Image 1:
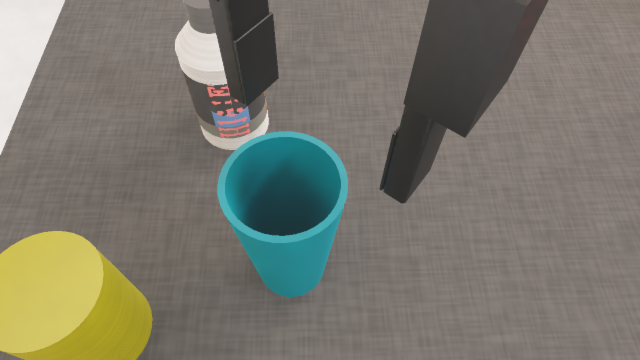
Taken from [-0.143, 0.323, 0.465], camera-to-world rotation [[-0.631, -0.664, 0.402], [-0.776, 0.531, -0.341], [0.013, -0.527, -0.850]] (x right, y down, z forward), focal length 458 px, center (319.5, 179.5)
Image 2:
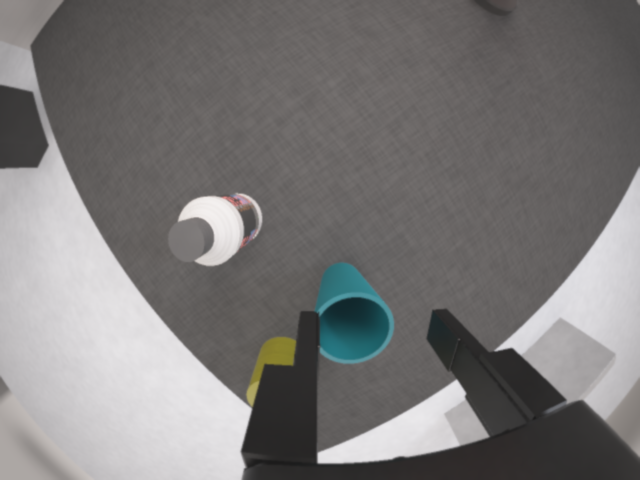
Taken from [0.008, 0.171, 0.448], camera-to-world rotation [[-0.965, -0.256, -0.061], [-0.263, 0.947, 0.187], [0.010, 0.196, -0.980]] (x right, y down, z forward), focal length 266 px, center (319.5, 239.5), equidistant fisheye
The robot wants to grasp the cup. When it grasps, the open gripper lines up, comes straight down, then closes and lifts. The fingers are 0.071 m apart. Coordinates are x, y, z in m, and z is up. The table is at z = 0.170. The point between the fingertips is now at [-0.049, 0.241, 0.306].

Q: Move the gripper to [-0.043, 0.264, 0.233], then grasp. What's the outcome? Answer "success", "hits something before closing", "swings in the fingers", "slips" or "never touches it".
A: success

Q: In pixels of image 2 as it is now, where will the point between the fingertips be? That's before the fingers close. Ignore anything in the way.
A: [345, 306]

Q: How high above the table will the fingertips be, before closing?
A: 0.063 m

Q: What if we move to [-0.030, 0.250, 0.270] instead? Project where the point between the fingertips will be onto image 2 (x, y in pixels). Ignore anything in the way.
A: [339, 308]

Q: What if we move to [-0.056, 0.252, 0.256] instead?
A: [366, 309]

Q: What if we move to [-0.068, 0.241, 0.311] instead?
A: [405, 336]

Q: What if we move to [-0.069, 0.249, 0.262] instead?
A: [385, 312]

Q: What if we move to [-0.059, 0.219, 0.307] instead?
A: [403, 299]

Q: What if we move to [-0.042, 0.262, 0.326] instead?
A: [360, 370]

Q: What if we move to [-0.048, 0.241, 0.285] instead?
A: [368, 311]

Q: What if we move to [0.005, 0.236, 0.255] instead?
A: [298, 272]
